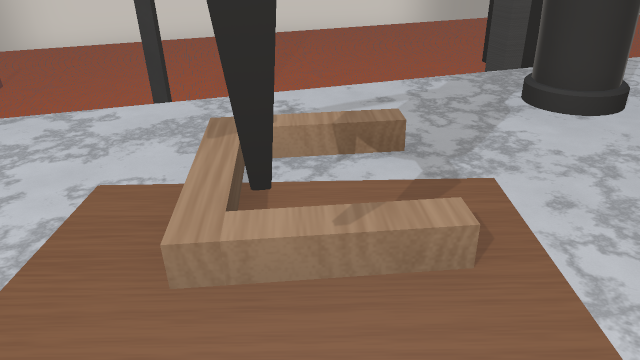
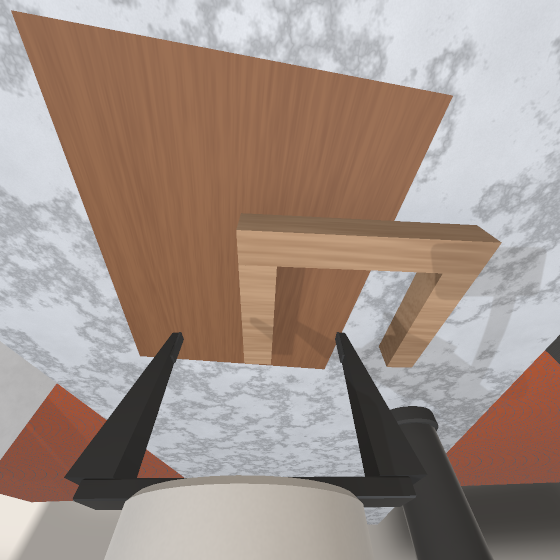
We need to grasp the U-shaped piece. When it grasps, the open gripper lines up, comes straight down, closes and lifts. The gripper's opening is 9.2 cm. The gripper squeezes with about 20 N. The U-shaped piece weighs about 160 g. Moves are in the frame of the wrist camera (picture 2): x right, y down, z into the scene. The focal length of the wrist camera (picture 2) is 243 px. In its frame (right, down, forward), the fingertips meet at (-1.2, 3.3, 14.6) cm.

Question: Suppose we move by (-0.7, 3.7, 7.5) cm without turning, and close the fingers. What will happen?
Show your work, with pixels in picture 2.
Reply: Open fingertips: (207, 357) and (308, 356)
Their height above the table: 3.2 cm
Way in: clear.
Between the pads: nothing. They close 0.7 cm short of it.
Answer: The fingers miss it, and close on air.
